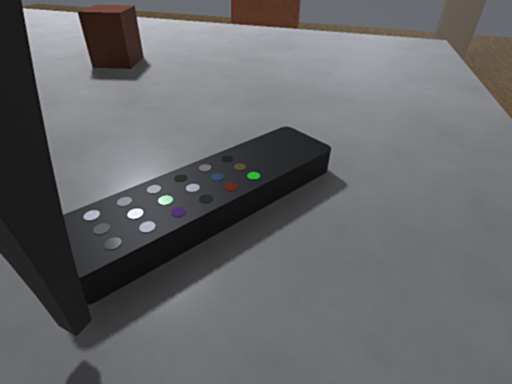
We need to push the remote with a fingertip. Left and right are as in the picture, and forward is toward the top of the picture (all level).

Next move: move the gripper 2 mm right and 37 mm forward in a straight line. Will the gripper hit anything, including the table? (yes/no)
yes
